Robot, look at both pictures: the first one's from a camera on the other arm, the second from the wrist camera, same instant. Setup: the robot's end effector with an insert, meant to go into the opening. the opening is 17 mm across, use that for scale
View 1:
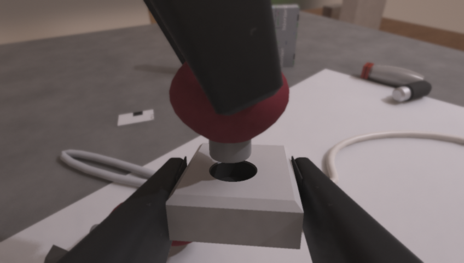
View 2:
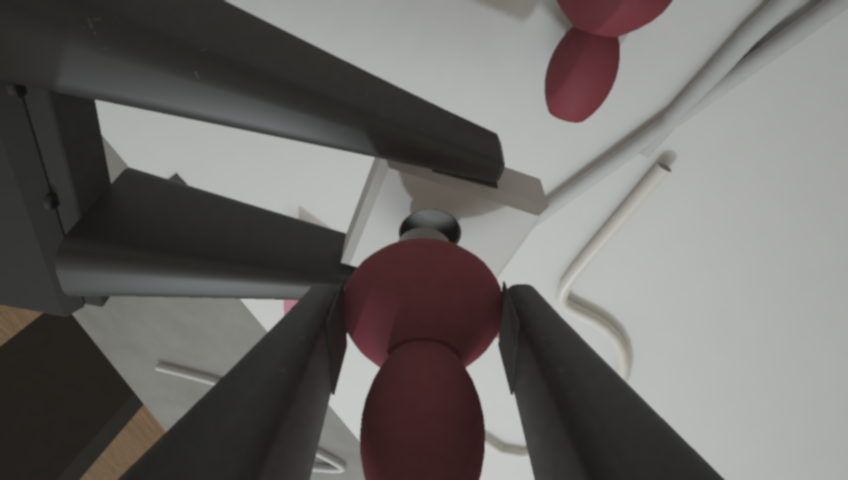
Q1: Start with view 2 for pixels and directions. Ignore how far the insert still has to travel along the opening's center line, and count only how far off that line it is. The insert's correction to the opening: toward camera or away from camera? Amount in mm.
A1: Away from camera, 1.6 mm.
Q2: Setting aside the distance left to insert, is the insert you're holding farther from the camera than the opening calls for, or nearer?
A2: Nearer
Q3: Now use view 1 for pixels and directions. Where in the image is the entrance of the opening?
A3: (233, 169)
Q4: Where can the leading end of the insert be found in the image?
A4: (230, 154)
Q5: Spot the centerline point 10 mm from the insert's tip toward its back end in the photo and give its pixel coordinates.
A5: (230, 127)
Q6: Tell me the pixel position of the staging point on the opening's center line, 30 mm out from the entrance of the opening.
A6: (232, 89)
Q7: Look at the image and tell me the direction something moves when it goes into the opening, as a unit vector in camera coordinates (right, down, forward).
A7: [0.00, 0.94, 0.33]
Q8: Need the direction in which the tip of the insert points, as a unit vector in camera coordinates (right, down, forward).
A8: [0.00, 0.94, 0.33]
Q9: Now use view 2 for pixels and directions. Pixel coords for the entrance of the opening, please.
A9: (430, 233)
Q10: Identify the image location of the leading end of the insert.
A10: (423, 247)
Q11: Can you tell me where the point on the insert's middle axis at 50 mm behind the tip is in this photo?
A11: (422, 421)
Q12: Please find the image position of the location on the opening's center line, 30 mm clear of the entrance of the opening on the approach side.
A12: (431, 316)
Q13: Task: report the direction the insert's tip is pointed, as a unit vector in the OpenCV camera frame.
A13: [-0.01, -0.68, 0.73]
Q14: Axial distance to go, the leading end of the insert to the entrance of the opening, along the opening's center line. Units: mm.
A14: 7.3 mm
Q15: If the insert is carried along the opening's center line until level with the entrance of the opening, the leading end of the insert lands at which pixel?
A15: (423, 229)
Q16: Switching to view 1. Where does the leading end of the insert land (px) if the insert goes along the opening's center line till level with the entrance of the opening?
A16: (230, 172)
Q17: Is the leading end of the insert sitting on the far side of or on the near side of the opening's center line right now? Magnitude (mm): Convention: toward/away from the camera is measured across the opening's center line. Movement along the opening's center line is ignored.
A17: near side, 2.3 mm
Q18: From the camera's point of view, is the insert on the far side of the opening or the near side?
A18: The near side
